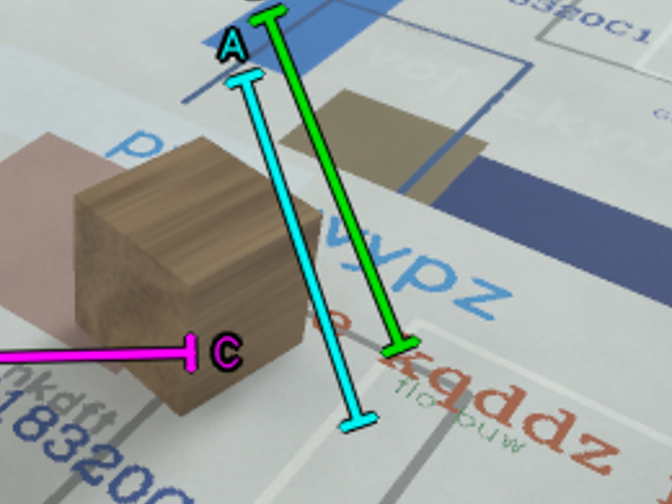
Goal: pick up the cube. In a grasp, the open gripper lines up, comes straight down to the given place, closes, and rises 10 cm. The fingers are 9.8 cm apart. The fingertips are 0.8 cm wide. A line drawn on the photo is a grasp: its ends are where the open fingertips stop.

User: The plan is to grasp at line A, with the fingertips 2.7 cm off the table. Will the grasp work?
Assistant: No.
